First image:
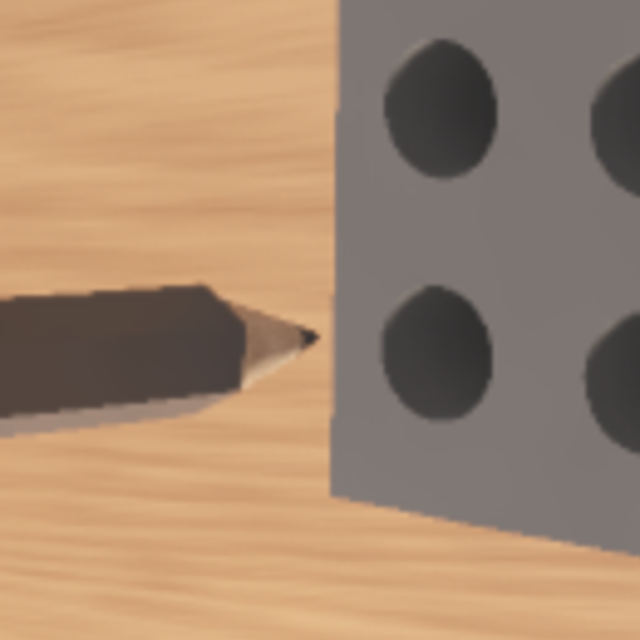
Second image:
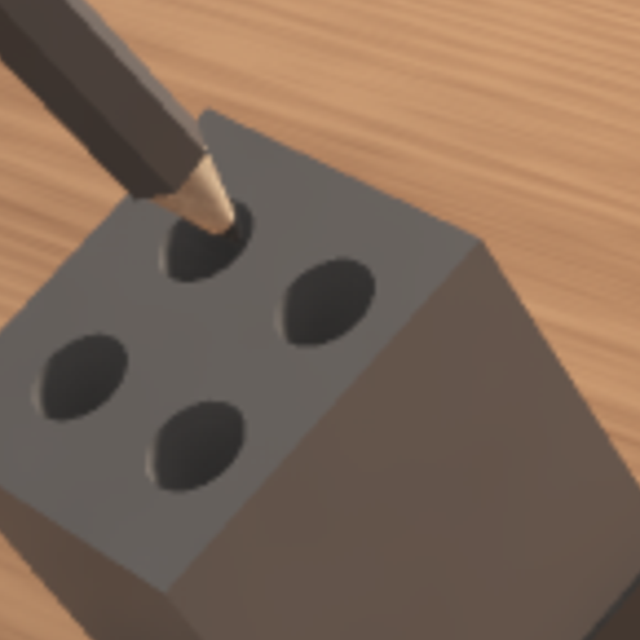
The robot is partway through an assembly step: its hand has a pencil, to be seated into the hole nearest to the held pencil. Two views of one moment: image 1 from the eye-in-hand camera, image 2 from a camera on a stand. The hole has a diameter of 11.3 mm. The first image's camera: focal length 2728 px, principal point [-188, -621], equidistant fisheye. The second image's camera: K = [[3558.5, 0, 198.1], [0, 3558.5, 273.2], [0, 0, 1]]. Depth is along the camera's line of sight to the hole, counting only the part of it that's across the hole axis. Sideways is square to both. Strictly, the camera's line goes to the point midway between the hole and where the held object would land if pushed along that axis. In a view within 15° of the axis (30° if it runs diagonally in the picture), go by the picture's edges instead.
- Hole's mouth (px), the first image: [436, 353]
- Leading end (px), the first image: [314, 337]
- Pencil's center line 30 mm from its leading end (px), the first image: [43, 364]
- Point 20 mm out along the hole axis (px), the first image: [274, 398]
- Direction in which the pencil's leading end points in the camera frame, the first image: [0.74, 0.19, 0.64]
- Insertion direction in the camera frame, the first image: [0.76, 0.09, 0.64]
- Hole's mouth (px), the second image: [324, 302]
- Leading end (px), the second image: [239, 240]
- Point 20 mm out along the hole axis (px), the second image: [237, 177]
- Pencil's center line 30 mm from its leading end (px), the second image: [71, 60]
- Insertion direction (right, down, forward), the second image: [0.45, 0.62, 0.65]
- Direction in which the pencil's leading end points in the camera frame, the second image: [0.53, 0.55, 0.65]
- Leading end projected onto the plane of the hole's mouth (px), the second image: [303, 331]
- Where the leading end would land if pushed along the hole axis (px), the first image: [431, 307]

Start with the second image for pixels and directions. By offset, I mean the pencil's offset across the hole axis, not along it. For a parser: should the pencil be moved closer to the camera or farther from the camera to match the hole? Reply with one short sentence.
It should be moved farther from the camera.

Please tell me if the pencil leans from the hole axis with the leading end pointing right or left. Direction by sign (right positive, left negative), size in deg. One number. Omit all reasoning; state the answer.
+6

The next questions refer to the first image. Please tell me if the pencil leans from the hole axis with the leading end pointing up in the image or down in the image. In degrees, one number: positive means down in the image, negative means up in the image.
+5

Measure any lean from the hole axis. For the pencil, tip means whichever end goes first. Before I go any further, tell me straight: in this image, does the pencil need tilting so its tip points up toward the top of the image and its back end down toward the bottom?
Yes
